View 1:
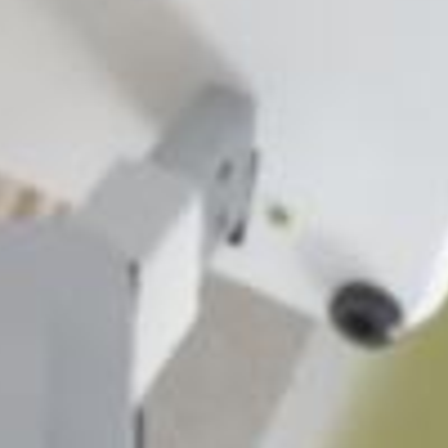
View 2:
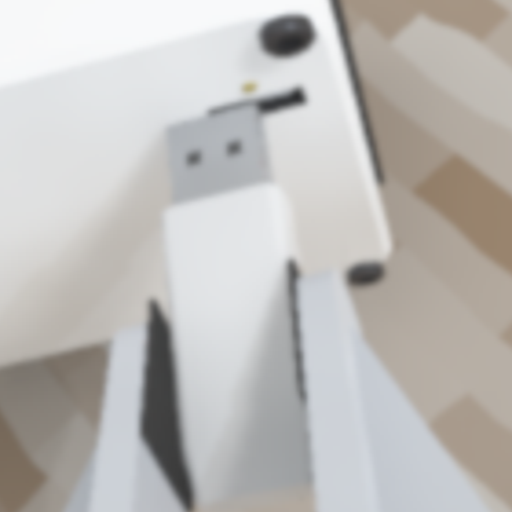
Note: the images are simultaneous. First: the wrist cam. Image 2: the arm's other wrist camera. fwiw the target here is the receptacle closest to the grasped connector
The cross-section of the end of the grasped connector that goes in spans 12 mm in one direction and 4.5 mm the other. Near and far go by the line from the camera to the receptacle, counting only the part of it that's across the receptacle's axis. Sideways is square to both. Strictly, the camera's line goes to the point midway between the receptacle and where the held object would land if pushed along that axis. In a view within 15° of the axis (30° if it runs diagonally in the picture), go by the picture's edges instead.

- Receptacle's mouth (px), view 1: (224, 190)
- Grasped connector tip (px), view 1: (228, 145)
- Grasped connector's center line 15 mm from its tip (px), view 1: (141, 262)
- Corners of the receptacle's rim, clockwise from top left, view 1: (205, 127), (260, 150), (241, 249), (191, 227)
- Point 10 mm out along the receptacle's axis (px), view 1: (169, 269)
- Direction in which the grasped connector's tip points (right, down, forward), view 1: [0.46, -0.67, 0.58]
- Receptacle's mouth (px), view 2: (258, 106)
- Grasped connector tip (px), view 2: (214, 121)
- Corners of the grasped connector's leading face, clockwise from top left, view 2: (164, 125), (254, 101), (264, 117), (176, 140)
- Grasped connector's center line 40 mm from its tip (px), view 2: (254, 440)
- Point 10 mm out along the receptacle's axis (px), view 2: (272, 175)
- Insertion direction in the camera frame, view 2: [-0.16, -0.82, 0.55]
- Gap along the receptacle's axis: 0 mm
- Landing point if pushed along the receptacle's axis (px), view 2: (214, 118)
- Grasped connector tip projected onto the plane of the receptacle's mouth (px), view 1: (231, 142)
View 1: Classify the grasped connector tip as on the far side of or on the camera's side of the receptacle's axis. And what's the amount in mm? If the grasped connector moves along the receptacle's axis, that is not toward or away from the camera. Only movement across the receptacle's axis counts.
Camera's side, 6 mm
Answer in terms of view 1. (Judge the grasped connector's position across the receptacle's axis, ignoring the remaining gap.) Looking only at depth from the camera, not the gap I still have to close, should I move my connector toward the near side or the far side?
Toward the far side.
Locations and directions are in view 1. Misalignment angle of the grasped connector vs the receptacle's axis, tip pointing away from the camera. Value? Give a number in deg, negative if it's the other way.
3
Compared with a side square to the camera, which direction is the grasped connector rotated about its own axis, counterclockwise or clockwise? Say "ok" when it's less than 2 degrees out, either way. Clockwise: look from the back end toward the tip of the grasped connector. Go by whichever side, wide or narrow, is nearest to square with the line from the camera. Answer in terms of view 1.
Counterclockwise
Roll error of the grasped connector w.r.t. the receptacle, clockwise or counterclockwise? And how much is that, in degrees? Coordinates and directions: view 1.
Counterclockwise, 5 degrees
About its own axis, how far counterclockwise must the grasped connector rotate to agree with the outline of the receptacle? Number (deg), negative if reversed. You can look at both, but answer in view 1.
-5
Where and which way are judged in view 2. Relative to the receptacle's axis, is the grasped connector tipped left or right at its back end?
Left
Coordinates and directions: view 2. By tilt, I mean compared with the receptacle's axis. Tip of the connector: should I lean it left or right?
Left.
